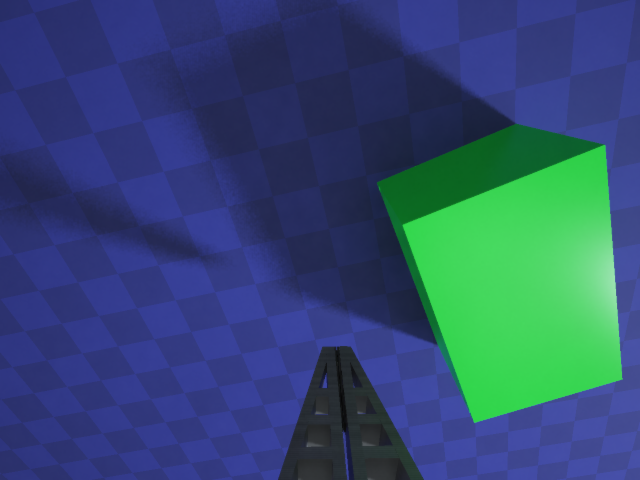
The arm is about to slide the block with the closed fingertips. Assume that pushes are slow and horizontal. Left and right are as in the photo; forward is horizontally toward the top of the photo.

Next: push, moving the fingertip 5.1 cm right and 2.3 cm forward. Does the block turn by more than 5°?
No.

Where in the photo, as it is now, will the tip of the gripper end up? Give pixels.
(474, 301)

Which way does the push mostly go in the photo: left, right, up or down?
right
